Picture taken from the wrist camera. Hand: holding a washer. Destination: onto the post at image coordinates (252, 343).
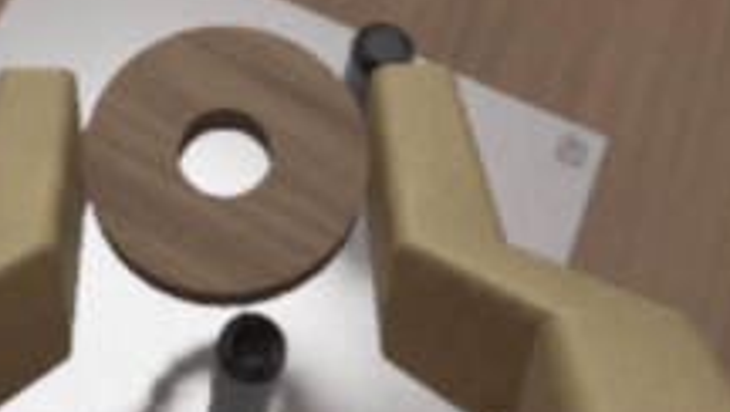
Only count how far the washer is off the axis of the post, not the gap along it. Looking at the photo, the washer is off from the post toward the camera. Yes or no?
No
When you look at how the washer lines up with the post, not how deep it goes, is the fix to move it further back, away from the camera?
No
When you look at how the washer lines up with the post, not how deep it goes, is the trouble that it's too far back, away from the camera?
Yes
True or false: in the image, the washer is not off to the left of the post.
False
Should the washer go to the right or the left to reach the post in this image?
The right
